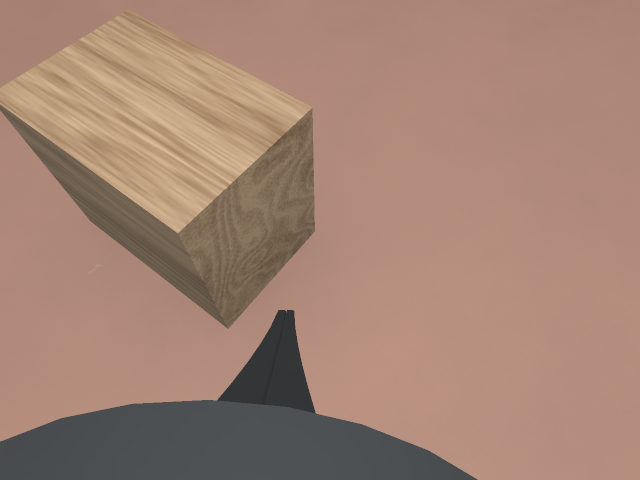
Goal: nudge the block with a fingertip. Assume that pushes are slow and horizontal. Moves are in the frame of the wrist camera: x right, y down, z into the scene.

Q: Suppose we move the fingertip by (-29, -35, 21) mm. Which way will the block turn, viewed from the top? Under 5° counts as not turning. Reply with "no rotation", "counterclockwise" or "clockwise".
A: no rotation

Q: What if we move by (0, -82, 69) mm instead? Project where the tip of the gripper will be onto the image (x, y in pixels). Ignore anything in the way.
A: (298, 105)

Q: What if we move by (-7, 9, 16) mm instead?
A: (267, 347)

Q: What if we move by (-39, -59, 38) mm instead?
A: (187, 144)

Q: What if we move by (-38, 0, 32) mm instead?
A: (183, 310)

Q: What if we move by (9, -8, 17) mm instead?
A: (317, 294)

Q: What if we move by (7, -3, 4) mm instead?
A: (313, 317)

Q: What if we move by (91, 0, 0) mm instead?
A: (615, 330)
